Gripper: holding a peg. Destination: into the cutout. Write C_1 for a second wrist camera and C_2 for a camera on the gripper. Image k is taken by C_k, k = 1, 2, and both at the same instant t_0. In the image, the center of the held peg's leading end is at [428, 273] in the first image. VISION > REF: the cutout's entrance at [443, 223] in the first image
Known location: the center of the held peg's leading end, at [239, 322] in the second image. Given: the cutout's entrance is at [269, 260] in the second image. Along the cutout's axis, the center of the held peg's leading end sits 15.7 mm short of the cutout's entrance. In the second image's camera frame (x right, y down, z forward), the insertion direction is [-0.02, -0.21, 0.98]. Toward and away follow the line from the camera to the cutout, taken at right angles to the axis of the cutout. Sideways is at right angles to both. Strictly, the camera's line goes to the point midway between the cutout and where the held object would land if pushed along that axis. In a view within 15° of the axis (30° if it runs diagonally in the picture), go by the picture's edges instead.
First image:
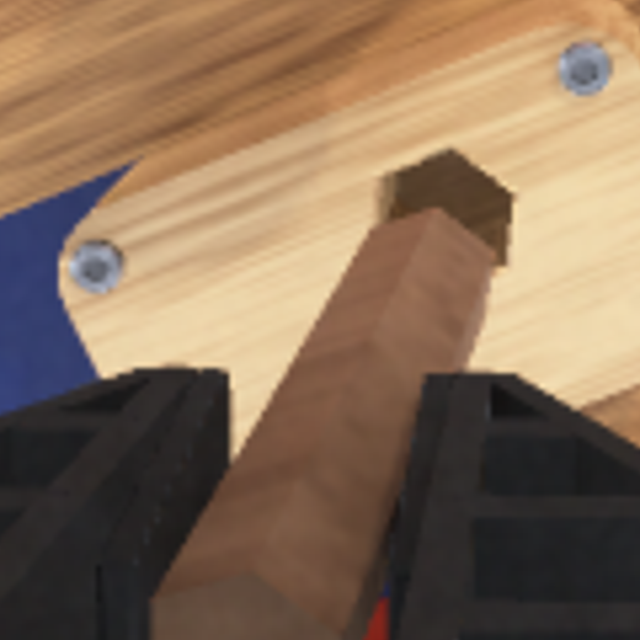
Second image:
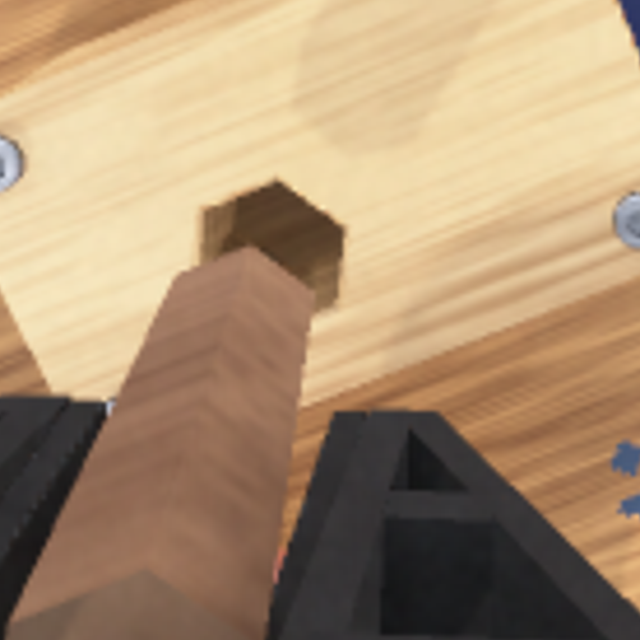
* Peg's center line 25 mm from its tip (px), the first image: [368, 398]
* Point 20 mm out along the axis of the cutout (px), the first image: [424, 290]
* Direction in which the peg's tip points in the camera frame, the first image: [0.10, -0.29, 0.95]
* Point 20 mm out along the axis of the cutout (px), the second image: [229, 341]
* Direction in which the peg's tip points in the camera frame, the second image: [-0.12, -0.13, 0.98]
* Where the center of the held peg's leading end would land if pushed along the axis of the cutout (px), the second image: [270, 261]
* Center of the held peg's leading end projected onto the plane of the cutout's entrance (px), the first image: [443, 222]
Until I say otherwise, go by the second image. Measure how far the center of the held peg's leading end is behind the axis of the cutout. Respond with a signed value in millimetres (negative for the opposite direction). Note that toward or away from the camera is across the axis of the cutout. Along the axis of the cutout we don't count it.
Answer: 0.1
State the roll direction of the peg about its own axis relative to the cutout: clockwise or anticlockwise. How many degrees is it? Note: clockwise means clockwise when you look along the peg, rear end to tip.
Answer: 2 deg clockwise
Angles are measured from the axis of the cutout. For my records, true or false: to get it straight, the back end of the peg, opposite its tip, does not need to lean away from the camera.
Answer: False
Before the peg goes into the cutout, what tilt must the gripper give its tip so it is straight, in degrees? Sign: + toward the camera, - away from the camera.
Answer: +7°
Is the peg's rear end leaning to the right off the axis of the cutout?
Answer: Yes
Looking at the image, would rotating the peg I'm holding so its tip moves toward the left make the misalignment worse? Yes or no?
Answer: Yes
